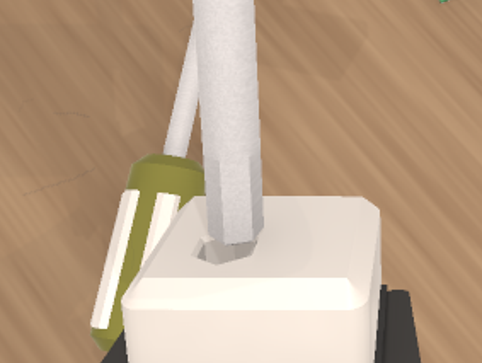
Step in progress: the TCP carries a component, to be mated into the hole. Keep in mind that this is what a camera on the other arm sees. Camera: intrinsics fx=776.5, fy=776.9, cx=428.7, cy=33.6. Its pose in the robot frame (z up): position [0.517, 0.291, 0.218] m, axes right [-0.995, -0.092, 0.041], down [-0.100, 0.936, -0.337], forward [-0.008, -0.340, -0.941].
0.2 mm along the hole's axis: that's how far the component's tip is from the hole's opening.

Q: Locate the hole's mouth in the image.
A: [225, 246]
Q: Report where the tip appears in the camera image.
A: [236, 233]
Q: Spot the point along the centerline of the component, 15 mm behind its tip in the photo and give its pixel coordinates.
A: [229, 104]
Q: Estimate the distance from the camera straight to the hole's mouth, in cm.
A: 8.8 cm
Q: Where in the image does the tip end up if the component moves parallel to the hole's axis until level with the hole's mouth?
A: [236, 235]
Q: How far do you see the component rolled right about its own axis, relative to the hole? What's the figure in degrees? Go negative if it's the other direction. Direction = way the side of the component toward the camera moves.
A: -10.9
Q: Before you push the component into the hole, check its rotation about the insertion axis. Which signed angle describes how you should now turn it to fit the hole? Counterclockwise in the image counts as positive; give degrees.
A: +10.9°
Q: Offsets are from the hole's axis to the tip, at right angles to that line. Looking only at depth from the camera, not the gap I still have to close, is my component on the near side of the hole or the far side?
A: It's on the far side.
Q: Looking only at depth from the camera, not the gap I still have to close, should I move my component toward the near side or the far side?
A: Toward the near side.
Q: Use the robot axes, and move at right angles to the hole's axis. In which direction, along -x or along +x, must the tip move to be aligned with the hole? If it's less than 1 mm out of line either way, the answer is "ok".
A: ok
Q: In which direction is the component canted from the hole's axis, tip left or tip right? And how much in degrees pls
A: 0.8 degrees left
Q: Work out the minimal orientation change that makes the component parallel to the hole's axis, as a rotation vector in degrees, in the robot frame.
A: [1, 1, 1]
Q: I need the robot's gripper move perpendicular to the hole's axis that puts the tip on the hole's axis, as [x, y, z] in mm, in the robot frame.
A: [0.6, 1.3, 1.8]
